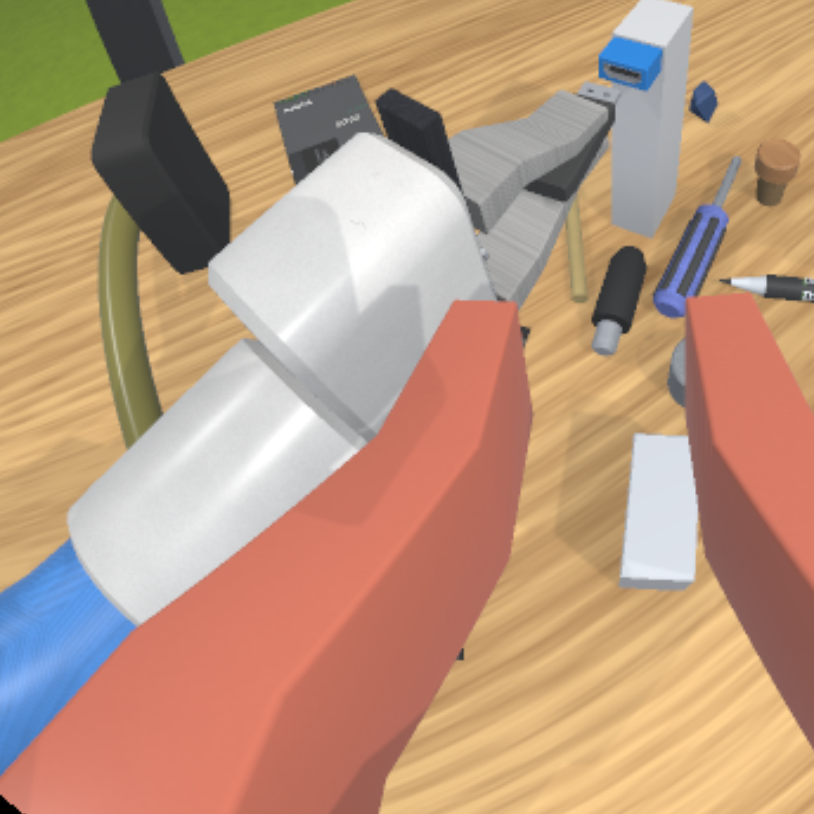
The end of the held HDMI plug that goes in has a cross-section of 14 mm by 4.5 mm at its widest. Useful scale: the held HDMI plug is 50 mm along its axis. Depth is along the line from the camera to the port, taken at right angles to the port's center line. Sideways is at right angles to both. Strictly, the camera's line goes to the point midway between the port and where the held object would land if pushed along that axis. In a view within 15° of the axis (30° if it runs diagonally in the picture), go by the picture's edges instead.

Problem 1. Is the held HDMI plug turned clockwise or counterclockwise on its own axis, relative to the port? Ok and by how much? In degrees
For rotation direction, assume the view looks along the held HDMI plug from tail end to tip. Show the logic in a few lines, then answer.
Across its tip, its midline runs from (585, 85) to (621, 94)
Matched to the port, that would run from (585, 85) to (621, 94)
So it's rolled about 0°
=> 0 degrees
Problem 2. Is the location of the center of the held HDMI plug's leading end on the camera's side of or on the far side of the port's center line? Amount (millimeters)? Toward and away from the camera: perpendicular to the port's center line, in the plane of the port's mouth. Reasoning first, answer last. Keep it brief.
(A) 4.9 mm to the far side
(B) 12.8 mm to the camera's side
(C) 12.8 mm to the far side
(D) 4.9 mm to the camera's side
Tip at (603, 89), port at (622, 74)
Gap along the axis ≈ 7.5 mm
Pushed straight in, it lands at (611, 78)
Its miss has a component of 9.6 px away from the camera
Scale that way ≈ 1.97 px/mm
Offset = 9.6 / 1.97 = 4.9 mm
=> A
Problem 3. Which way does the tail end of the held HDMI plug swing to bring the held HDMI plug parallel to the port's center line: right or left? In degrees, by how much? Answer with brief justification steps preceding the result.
Tip at (603, 89)
30 mm back along its center line: (569, 146)
If it were straight, that would be at (563, 140)
The difference has a component of 7.9 px right
At about 3.05 px/mm, that's 7.9 / 3.05 = 2.6 mm
Its tail end leans asin(2.6 / 30) = 5° that way, so its tip points left
=> Left, 5 degrees
